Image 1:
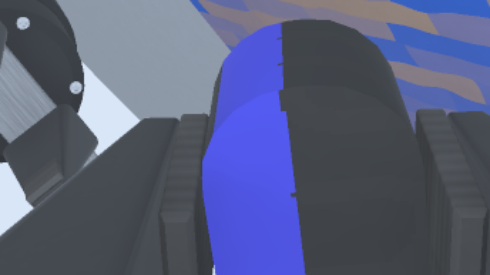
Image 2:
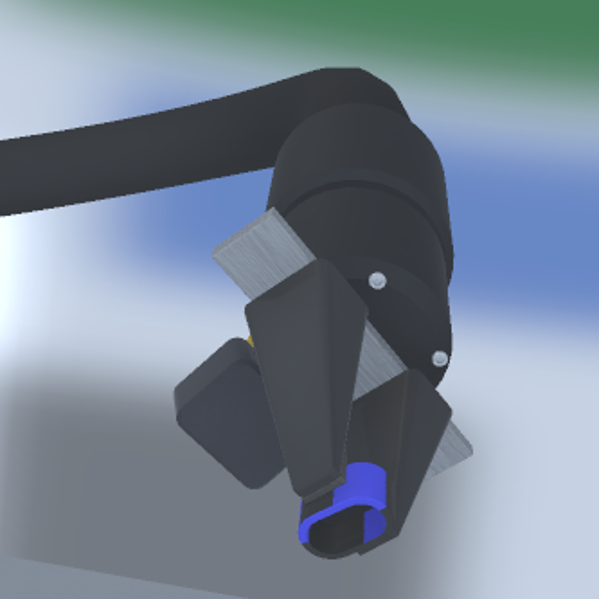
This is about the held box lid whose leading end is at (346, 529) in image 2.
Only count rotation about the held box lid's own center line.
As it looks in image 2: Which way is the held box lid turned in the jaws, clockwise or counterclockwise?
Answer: clockwise
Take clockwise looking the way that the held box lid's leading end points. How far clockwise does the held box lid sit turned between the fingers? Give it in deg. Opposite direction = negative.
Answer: -4.7
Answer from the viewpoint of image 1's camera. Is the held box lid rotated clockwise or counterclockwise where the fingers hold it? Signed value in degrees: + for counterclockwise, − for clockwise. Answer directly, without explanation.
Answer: 4.7
